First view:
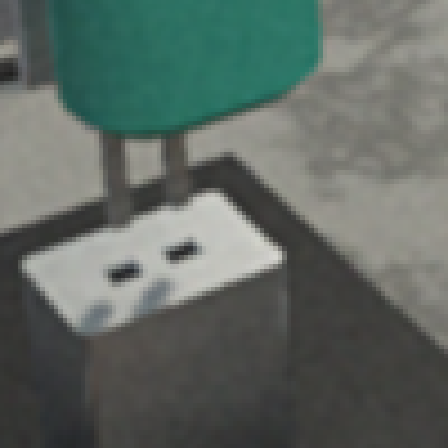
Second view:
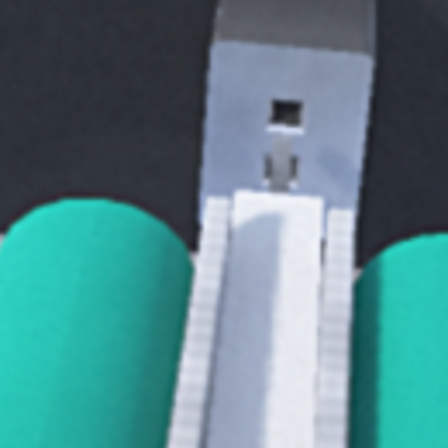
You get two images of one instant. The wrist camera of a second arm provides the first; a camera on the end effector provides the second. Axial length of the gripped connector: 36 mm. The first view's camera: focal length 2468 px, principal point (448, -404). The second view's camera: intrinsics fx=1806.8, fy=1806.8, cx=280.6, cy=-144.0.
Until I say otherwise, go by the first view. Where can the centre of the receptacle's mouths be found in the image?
(152, 260)

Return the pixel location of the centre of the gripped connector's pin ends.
(149, 214)

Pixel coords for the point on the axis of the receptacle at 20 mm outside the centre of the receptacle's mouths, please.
(130, 35)

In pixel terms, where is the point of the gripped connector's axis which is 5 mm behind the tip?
(144, 158)

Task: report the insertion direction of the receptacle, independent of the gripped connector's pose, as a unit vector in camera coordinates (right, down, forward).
[0.05, 0.95, 0.31]

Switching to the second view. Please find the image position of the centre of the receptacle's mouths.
(283, 143)

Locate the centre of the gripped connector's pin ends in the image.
(279, 171)

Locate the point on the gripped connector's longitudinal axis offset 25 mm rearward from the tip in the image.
(262, 398)

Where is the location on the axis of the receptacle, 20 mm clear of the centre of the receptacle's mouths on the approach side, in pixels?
(268, 308)

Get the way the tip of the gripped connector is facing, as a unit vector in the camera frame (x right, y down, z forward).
[0.04, -0.42, 0.91]

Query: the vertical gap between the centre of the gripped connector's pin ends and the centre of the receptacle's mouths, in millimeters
4.1 mm

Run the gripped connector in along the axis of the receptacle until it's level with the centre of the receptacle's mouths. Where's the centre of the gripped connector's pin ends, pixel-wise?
(282, 141)

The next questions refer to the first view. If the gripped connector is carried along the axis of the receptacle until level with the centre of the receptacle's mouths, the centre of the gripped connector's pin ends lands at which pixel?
(154, 258)

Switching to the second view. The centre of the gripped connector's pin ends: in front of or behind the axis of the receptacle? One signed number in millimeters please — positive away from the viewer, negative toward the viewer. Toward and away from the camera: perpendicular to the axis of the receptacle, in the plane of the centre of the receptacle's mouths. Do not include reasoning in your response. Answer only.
-0.2
